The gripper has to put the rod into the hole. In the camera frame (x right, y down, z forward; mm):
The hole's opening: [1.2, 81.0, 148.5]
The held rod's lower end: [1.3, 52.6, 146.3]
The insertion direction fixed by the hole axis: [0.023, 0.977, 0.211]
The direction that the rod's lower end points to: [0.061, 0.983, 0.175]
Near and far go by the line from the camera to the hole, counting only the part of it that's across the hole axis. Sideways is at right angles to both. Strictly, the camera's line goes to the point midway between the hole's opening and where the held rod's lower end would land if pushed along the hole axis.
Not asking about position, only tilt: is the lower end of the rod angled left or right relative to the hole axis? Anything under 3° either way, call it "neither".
neither
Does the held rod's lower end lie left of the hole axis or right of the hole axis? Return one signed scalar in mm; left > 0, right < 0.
-1
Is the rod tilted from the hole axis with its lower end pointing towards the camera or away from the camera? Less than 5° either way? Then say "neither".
neither
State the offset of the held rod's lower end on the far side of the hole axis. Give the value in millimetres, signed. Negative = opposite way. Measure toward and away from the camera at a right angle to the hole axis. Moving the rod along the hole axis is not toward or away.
4
